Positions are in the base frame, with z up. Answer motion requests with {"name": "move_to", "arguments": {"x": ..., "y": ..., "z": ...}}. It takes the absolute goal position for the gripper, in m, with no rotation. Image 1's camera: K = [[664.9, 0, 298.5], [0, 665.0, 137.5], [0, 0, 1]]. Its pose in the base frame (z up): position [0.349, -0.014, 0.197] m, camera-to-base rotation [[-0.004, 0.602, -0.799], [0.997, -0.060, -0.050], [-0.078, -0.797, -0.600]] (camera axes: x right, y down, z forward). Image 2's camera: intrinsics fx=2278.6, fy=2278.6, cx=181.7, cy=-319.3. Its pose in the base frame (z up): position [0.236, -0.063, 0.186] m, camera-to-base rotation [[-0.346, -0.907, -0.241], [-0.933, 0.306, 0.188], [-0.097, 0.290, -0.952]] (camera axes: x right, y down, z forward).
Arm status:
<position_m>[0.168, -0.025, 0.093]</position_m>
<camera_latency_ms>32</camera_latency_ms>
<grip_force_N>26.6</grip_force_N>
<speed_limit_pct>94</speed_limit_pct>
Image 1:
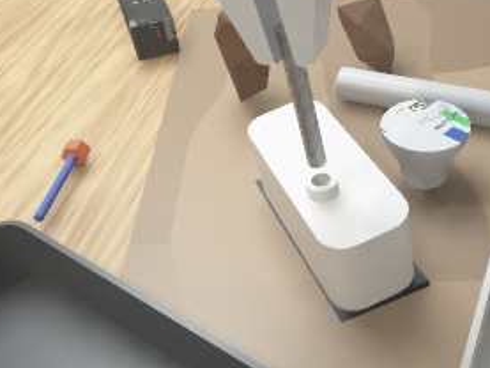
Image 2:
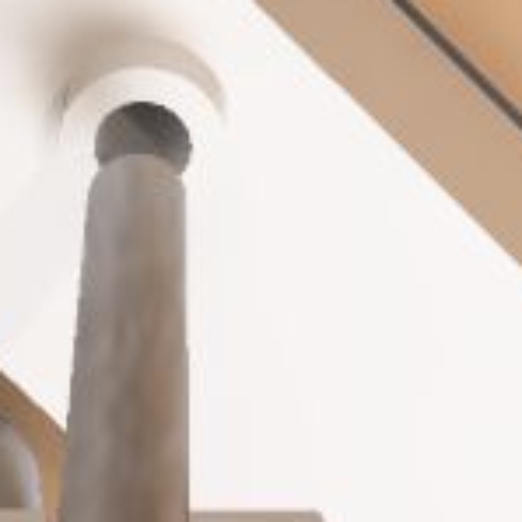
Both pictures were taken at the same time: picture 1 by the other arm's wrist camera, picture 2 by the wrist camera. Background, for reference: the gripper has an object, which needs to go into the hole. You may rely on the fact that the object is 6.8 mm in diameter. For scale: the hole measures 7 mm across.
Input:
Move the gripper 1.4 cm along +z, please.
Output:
{"name": "move_to", "arguments": {"x": 0.168, "y": -0.025, "z": 0.107}}
